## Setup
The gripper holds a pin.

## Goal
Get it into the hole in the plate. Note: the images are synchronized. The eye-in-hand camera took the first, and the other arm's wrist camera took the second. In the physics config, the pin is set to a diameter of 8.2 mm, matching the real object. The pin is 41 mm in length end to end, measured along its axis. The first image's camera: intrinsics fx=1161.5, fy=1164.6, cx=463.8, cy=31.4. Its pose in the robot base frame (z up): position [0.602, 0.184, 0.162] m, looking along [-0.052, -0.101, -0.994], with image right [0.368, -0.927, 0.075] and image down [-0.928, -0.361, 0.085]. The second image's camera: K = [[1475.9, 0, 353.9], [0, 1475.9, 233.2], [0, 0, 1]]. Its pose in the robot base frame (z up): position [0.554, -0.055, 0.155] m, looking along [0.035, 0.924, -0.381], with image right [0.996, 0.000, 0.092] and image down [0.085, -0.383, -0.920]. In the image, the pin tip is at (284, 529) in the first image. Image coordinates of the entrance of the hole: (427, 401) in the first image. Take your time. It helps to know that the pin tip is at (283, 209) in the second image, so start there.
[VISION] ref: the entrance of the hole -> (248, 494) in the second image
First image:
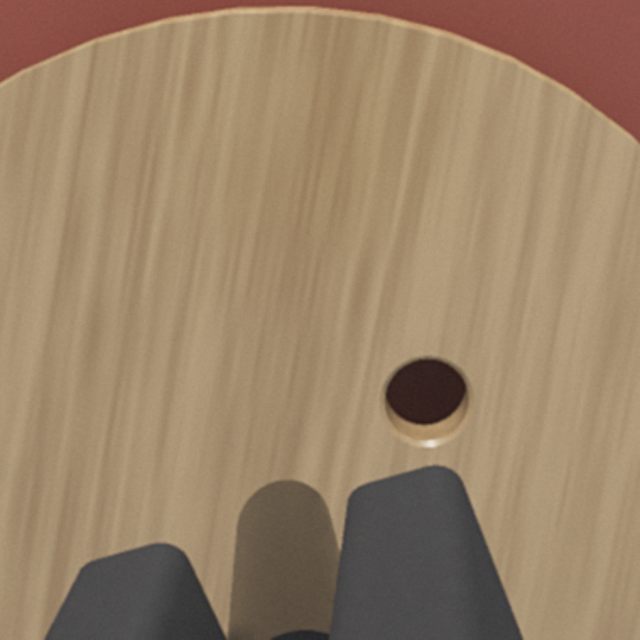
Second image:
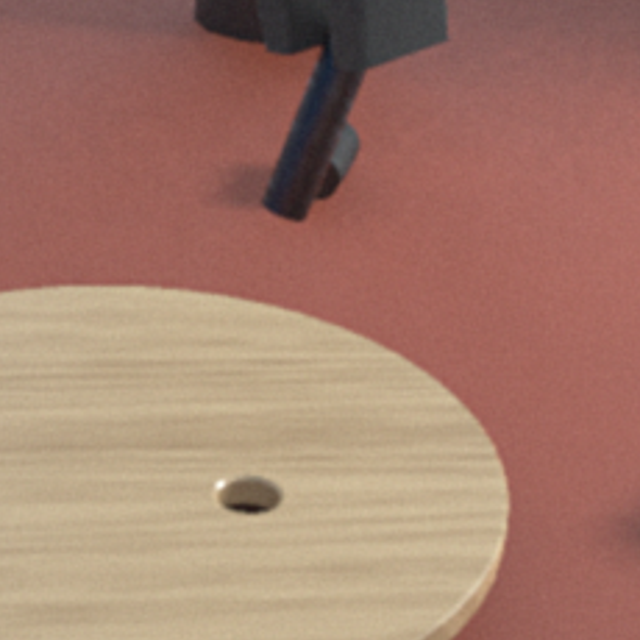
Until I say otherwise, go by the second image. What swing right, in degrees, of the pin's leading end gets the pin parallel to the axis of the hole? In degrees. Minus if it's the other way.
16.3
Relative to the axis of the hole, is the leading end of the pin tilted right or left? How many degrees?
left, 16.3 degrees
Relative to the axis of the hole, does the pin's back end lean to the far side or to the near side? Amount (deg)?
0.0 degrees
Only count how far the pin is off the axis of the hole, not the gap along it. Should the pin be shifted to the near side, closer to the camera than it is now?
Yes
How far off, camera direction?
16 mm too far from the camera.
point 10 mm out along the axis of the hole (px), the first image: (430, 435)
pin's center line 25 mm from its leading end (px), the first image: (291, 618)
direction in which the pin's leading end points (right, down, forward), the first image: [-0.17, 0.18, 0.97]
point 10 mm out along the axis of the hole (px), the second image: (252, 442)
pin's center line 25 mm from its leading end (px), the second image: (338, 74)
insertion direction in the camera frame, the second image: [-0.09, 0.92, 0.38]
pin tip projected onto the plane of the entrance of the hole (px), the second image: (265, 445)
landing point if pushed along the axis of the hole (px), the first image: (312, 345)
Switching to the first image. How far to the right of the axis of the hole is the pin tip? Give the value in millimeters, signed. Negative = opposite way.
-15
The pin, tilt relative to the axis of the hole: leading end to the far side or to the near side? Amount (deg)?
far side, 15.4 degrees
